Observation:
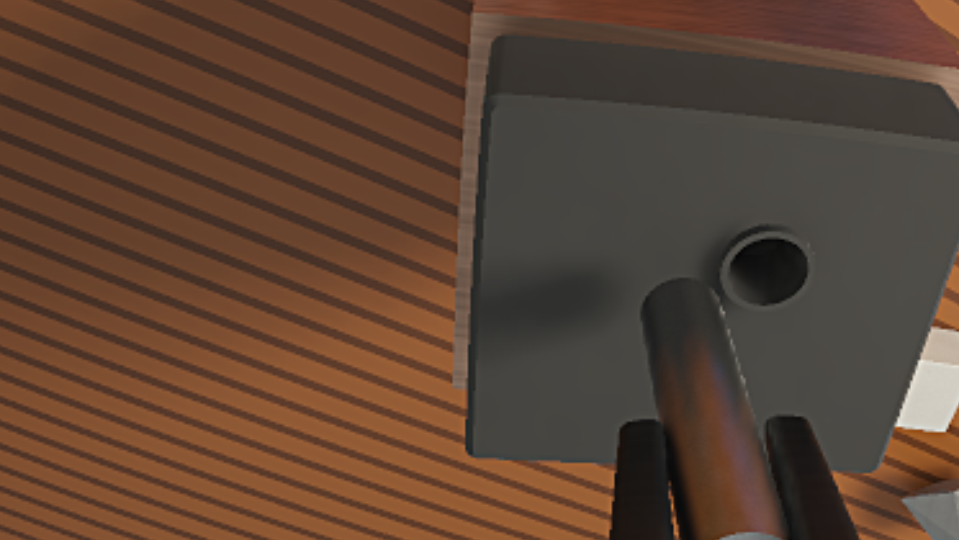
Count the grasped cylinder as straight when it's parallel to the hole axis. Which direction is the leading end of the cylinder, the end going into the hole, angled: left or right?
left
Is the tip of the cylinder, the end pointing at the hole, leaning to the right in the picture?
No
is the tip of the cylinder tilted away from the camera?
yes
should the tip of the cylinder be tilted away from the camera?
no
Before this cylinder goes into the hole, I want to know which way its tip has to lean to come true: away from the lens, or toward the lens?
Toward the lens
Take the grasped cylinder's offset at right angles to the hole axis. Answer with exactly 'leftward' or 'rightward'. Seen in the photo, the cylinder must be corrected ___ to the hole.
rightward
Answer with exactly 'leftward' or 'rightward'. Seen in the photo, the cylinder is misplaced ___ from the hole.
leftward
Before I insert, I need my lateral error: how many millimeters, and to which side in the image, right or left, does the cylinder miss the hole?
16 mm, left
